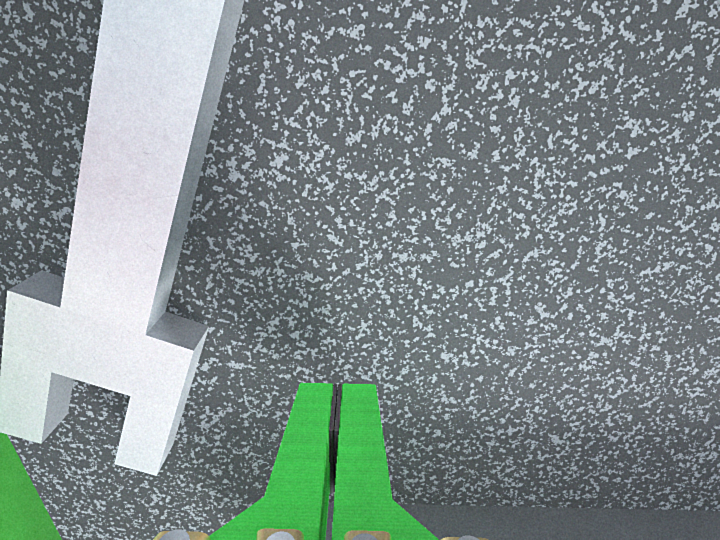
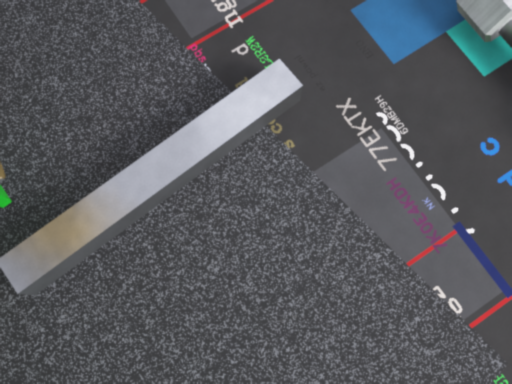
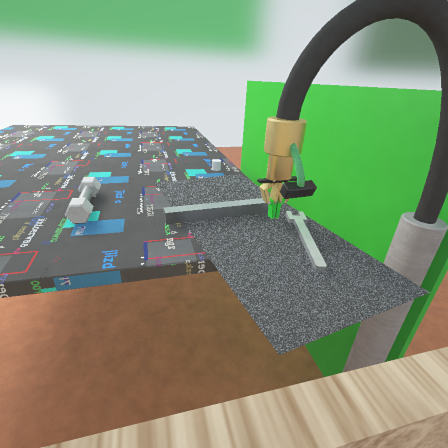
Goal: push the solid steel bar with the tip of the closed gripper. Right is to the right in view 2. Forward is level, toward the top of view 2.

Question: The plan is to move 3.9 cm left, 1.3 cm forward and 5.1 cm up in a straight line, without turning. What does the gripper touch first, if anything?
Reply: Nothing
